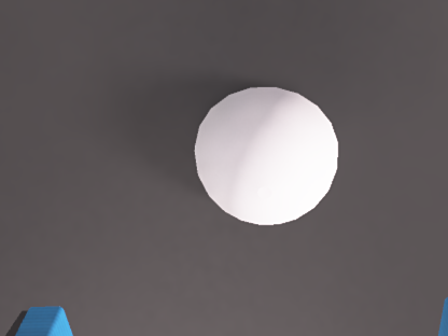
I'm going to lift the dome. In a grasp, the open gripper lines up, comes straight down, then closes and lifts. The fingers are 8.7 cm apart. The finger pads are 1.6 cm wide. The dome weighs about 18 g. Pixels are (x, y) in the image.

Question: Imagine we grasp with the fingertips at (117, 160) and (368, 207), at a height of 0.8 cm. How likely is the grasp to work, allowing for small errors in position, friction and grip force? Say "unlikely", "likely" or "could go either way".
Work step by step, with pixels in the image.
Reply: Way in: clear.
The fingers overlap it by 1.7 cm from their tips.
Width at the pads: 4.5 cm
Once gripped, the pads press on it about 20° from head-on.
Weight: about 18 g
Center of mass: (266, 167), 0.9 cm horizontally from the middle of where it's gripped
The pads can hold that.
Answer: likely
